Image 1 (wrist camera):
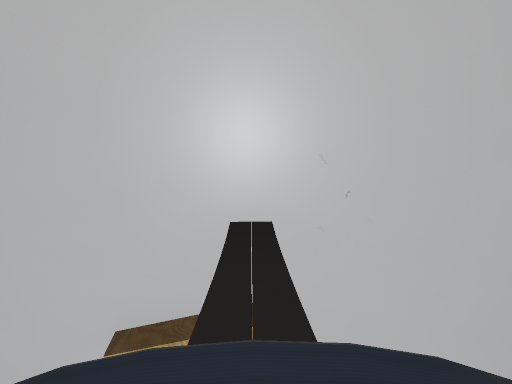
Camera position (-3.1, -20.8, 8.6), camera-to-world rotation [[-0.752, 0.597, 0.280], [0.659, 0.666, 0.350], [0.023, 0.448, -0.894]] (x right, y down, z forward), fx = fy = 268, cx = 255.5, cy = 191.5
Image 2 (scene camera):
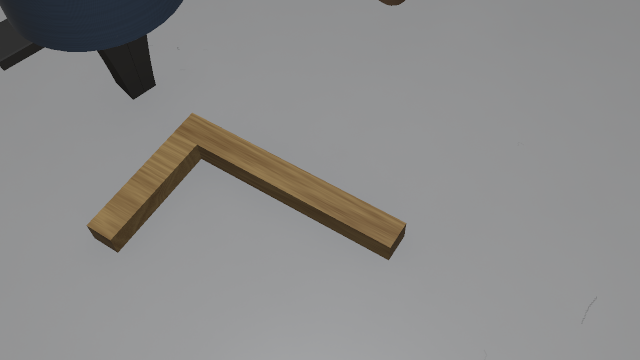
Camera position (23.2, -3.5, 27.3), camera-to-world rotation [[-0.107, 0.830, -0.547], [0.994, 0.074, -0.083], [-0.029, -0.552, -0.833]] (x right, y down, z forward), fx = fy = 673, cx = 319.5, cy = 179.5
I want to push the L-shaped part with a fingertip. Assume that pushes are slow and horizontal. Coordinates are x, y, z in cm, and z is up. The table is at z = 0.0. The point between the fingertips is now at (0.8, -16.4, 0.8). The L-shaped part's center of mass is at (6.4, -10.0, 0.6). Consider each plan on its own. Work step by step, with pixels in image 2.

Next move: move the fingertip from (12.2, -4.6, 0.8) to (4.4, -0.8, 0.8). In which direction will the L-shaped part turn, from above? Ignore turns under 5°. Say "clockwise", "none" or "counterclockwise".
Center of mass: (238, 185)
Path: (339, 308) to (434, 163)
Looking along the push, its line passes 7.4 cm right of the center of mass.
Pushing on the right turns it counterclockwise.
Answer: counterclockwise

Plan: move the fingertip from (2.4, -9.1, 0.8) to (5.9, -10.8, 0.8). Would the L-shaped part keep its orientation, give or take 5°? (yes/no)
Center of mass: (238, 185)
Path: (269, 119) to (222, 174)
Looking along the push, its line passes 0.9 cm right of the center of mass.
Pushing on the right turns it counterclockwise.
Answer: no

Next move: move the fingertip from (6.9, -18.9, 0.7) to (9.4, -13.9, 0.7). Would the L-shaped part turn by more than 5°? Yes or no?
Center of mass: (238, 185)
Path: (54, 180) to (141, 233)
Looking along the push, its line passes 4.4 cm right of the center of mass.
Pushing on the right turns it counterclockwise.
Answer: Yes

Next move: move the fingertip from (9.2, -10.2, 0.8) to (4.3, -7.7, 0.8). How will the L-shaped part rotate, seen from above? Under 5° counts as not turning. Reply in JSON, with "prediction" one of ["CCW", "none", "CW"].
Center of mass: (238, 185)
Path: (222, 235) to (290, 151)
Looking along the push, its line passes 1.1 cm right of the center of mass.
Pushing on the right turns it counterclockwise.
Answer: {"prediction": "CCW"}
